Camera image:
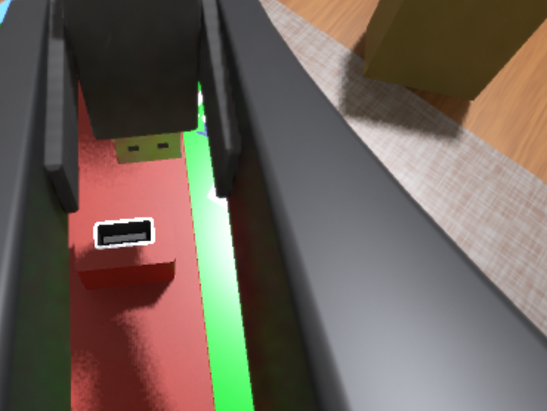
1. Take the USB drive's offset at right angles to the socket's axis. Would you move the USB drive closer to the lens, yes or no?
Yes
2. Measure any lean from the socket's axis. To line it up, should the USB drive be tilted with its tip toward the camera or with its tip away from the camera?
Tilt it 3.8° with its tip away from the camera.
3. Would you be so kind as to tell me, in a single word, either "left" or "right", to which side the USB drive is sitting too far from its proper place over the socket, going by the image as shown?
right
